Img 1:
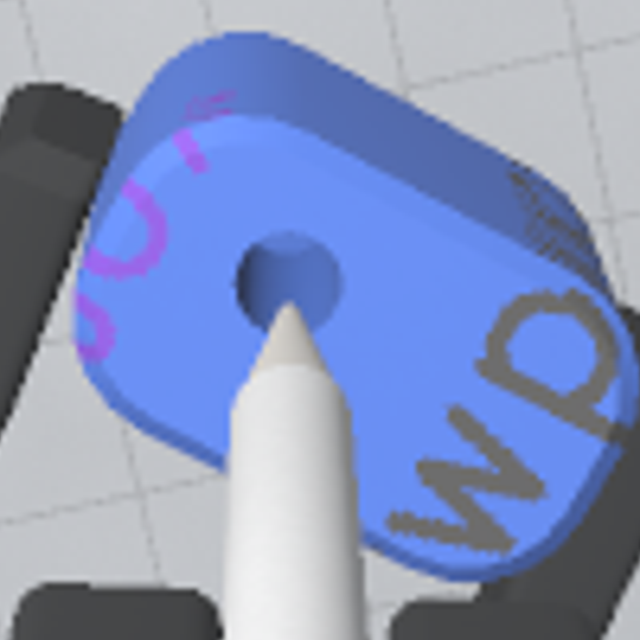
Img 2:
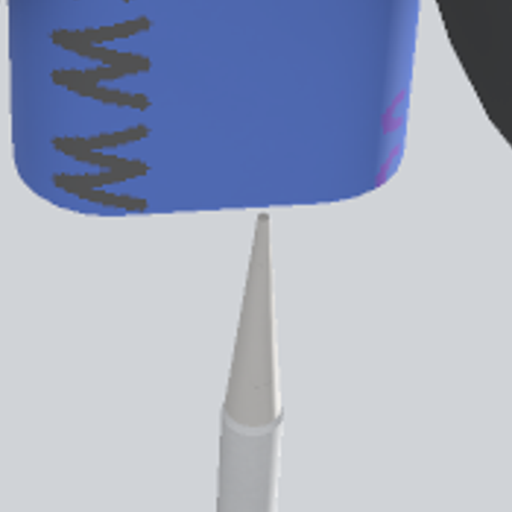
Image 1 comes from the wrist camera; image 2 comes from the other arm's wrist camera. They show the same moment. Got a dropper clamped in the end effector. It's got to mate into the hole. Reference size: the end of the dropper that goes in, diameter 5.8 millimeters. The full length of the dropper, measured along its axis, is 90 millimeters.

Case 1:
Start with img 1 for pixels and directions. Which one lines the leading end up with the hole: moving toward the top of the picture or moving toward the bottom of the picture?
Down

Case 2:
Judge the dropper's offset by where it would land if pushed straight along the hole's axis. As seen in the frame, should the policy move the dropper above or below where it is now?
Below

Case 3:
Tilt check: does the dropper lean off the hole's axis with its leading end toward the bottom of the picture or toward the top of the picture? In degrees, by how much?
0°
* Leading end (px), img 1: (289, 313)
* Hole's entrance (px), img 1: (288, 284)
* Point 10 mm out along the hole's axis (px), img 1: (289, 321)
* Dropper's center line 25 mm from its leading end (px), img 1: (291, 419)
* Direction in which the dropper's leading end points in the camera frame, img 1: [-0.01, -0.30, 0.95]
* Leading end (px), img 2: (263, 216)
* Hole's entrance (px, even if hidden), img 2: (266, 124)
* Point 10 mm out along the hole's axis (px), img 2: (261, 208)
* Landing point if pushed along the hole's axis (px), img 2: (269, 119)
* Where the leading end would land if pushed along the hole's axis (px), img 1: (288, 271)

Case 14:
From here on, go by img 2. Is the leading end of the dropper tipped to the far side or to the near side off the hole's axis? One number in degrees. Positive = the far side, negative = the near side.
0
